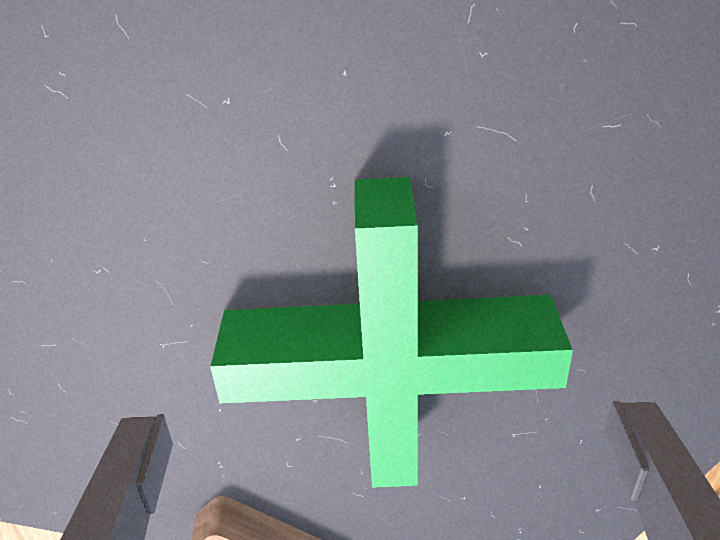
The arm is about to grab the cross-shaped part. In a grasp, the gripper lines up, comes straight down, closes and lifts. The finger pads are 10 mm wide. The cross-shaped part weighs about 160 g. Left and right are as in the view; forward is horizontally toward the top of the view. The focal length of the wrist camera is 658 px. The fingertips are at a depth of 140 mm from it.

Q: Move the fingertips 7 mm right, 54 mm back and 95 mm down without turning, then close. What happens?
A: It's held firmly, and lifts cleanly.

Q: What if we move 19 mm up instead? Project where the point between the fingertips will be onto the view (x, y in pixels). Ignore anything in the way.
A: (392, 502)

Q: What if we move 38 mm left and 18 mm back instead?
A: (220, 476)
